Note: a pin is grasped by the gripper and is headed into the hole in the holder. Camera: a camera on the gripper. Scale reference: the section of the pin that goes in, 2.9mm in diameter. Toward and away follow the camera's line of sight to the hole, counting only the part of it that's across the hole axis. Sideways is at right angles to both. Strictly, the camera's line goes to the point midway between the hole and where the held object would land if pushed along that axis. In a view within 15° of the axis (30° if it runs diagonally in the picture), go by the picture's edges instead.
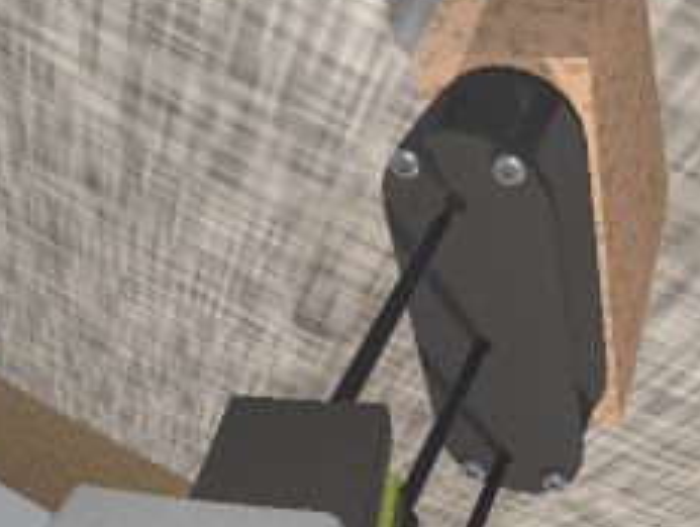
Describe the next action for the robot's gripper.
Swing the pin's rear end 4° toward the camera, pivoting on its tip. Then slide it straight in.
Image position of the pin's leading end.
[450, 206]
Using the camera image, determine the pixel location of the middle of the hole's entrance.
[455, 203]
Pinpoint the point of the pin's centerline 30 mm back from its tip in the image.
[370, 350]
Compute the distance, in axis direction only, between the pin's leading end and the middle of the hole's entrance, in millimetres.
2 mm
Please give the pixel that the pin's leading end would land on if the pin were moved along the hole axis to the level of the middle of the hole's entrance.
[454, 200]
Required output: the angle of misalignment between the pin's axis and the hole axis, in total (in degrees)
4°
